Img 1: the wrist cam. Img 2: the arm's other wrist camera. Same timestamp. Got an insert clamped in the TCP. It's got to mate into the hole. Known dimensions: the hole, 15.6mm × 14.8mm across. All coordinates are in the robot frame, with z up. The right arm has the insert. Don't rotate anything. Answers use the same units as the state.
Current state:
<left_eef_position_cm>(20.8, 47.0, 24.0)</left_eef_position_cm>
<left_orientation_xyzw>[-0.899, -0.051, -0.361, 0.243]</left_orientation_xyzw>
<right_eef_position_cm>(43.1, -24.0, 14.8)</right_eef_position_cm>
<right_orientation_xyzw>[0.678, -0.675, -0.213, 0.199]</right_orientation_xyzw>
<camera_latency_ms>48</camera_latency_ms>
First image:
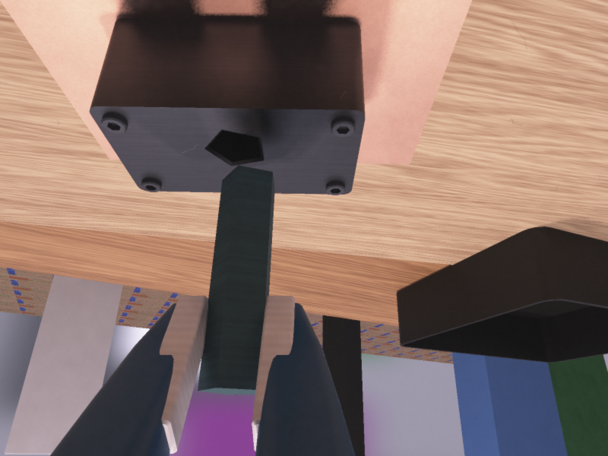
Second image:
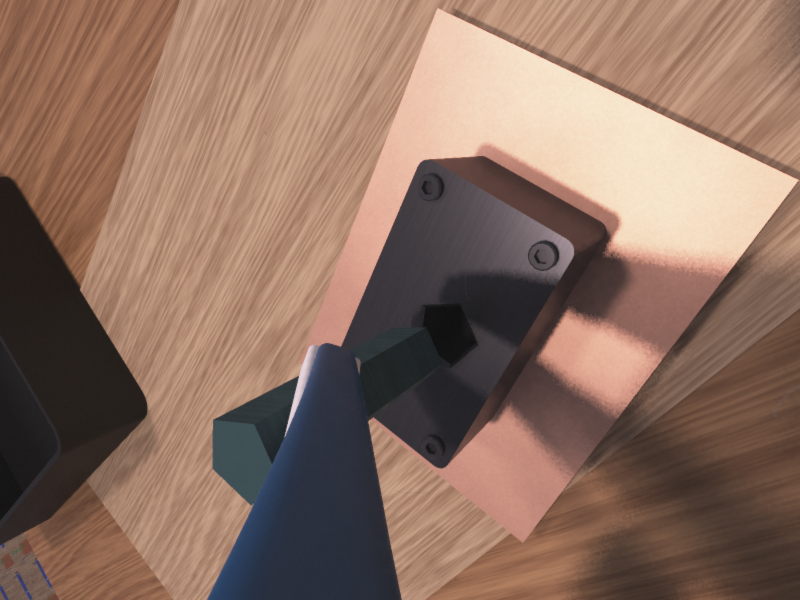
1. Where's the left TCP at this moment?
(20.8, 47.0, 24.0)
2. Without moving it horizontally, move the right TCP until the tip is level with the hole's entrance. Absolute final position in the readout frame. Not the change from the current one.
(43.1, -24.0, 13.9)
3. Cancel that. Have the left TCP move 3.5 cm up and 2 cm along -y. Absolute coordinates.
(20.8, 45.0, 27.5)
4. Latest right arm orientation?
[0.678, -0.675, -0.213, 0.199]
